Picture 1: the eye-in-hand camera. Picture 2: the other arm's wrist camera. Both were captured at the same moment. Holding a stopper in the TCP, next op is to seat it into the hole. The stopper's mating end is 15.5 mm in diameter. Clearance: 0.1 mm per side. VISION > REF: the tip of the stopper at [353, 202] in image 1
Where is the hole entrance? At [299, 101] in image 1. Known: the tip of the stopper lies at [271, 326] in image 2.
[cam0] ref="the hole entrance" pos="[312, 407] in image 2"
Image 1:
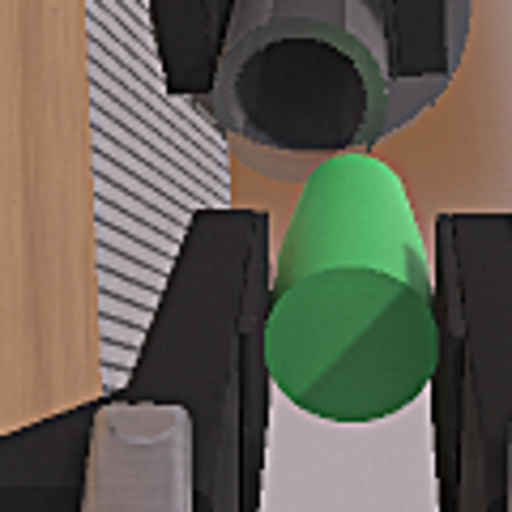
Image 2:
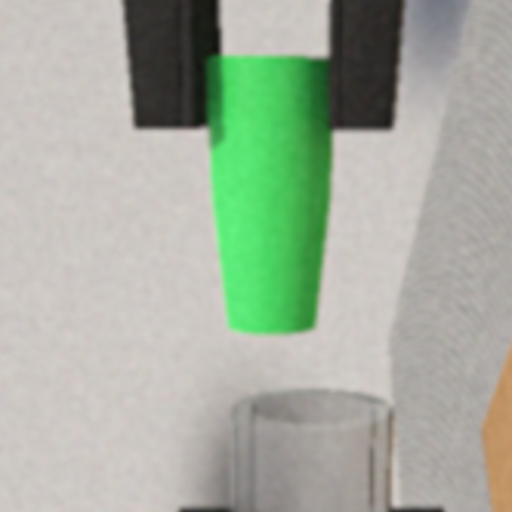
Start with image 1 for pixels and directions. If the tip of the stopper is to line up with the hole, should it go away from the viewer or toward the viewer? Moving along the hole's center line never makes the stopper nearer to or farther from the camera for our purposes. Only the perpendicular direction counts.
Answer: toward

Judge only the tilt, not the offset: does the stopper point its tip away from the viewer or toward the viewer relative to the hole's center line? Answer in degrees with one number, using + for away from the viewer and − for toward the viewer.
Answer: 0

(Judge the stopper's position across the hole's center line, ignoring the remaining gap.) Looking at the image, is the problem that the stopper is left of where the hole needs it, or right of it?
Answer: It's right of it.

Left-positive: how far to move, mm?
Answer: 7 mm

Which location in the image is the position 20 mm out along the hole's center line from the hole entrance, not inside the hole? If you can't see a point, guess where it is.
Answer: [292, 166]

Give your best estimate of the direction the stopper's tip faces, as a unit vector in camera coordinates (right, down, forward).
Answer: [0.02, -0.34, 0.94]

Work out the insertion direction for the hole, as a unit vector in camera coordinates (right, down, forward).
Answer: [0.02, -0.34, 0.94]

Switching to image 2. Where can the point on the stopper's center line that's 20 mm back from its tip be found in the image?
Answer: [271, 171]

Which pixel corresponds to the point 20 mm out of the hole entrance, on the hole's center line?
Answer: [313, 249]

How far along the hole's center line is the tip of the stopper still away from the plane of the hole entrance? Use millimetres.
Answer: 9 mm

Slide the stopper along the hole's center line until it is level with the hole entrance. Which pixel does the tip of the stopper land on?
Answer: [272, 389]

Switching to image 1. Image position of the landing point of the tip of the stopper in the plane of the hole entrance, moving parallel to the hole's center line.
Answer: [353, 173]

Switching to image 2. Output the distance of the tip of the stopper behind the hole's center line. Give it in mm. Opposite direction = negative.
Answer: +10

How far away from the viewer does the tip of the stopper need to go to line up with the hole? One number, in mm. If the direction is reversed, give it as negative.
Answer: -10
